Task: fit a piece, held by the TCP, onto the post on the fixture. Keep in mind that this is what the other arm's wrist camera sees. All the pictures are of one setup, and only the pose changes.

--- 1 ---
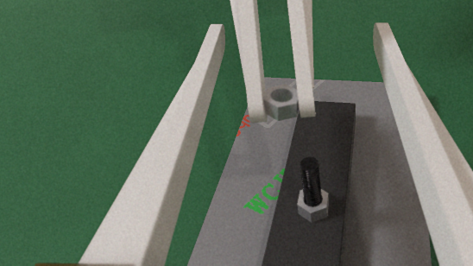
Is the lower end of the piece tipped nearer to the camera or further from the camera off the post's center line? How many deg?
2° nearer
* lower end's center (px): (281, 109)
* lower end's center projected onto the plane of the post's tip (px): (289, 165)

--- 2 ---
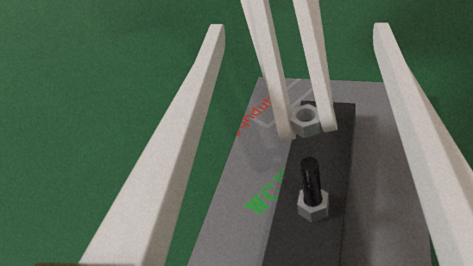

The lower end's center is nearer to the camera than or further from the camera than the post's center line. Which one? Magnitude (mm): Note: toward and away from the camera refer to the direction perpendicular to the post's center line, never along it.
11.6 mm further

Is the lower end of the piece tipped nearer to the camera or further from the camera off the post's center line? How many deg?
0°
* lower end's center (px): (306, 126)
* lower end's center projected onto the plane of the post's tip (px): (307, 136)

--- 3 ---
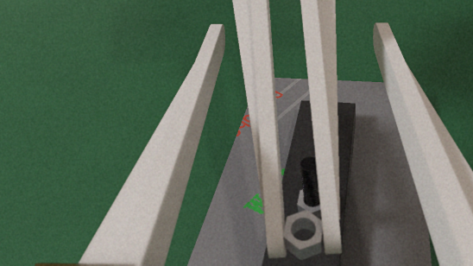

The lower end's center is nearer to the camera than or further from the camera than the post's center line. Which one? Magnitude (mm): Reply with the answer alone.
27.4 mm nearer

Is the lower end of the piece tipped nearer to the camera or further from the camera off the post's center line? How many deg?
3° further
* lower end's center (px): (304, 240)
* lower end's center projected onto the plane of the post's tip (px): (304, 244)

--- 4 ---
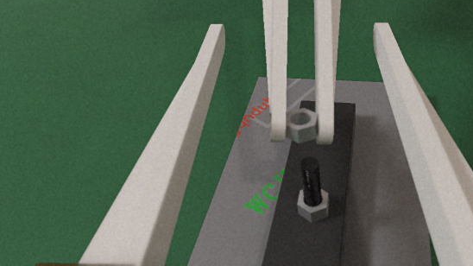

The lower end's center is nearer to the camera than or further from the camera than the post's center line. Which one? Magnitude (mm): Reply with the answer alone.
1.5 mm further

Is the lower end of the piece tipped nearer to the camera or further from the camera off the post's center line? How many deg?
6° nearer
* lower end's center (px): (302, 132)
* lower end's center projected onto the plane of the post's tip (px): (305, 160)

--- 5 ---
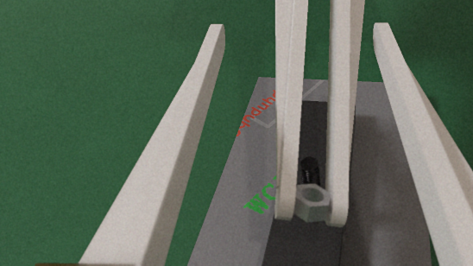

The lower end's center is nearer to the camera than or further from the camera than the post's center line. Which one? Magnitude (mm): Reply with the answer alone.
18.8 mm nearer

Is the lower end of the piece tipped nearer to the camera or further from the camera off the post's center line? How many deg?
16° nearer
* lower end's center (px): (309, 210)
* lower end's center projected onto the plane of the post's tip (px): (309, 215)

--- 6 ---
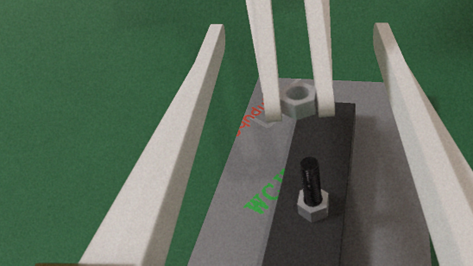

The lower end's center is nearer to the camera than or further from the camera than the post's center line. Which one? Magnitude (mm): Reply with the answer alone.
4.2 mm nearer

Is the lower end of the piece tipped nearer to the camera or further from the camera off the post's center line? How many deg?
3° nearer
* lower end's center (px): (299, 108)
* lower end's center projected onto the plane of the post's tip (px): (306, 174)

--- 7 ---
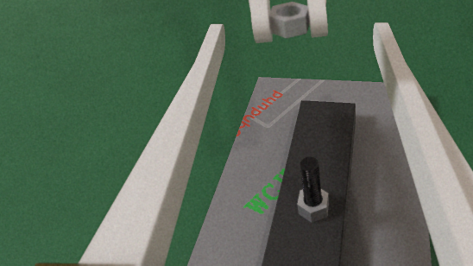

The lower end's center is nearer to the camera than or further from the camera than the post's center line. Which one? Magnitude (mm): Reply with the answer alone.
0.1 mm nearer

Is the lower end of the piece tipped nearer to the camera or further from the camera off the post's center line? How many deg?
3° nearer
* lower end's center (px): (290, 28)
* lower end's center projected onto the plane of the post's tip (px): (304, 164)
